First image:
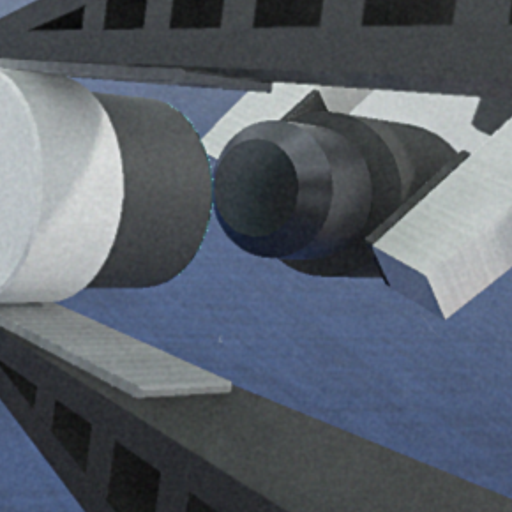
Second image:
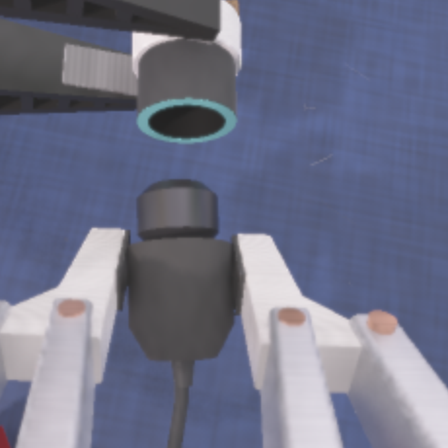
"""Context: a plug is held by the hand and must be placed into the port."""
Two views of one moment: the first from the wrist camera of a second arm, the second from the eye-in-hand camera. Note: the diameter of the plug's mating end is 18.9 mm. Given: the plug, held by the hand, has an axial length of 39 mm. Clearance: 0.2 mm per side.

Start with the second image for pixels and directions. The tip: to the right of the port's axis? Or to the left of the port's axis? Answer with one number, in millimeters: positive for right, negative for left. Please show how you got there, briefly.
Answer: Tip at [176, 187], port at [186, 123]
Gap along the axis ≈ 17.4 mm
Pushed straight in, it lands at [176, 118]
Its miss has a component of 10.0 px left
Scale that way ≈ 4.09 px/mm
Offset = 10.0 / 4.09 = 2.4 mm
Answer: -2.4

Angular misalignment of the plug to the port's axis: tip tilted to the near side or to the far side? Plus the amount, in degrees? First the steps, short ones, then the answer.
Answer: If it were straight, the plug would be seen about 72° from end-on
It's seen about 74° from end-on
Its back end leans 74 - 72 = 2° to the far side, so its tip points to the near side
Answer: Near side, 2°

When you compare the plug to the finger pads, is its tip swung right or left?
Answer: Left

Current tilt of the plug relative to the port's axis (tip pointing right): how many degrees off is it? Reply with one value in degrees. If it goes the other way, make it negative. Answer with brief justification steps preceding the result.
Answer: Tip at [176, 187]
30 mm back along its center line: [181, 317]
If it were straight, that would be at [176, 317]
The difference has a component of 4.8 px right
At about 4.51 px/mm, that's 4.8 / 4.51 = 1.1 mm
Its back end leans asin(1.1 / 30) = 2° that way, so its tip points left
Answer: -2

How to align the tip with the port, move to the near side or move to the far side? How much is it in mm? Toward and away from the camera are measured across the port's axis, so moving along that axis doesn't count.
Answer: Far side, 2.7 mm

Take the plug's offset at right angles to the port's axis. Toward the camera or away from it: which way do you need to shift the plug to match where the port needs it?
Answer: Away
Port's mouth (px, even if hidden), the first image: [138, 192]
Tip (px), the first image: [254, 187]
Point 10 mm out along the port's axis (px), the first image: [194, 194]
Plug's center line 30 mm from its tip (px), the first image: [385, 199]
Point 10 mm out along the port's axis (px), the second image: [186, 161]
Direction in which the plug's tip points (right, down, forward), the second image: [-0.03, -0.98, 0.17]
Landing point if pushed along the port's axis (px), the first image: [157, 181]

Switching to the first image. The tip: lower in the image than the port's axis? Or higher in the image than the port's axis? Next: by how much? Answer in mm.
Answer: Higher, 1.5 mm

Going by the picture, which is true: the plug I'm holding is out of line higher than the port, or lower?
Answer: higher
